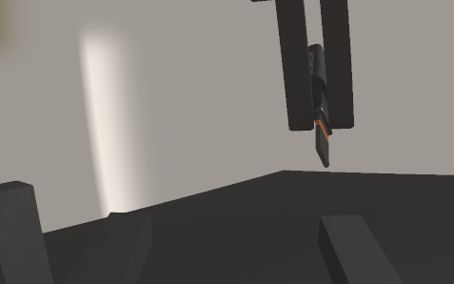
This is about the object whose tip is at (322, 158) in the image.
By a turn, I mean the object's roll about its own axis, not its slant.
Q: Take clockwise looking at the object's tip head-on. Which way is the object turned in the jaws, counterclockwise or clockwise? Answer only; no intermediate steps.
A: Counterclockwise

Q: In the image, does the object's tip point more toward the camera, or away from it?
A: Toward
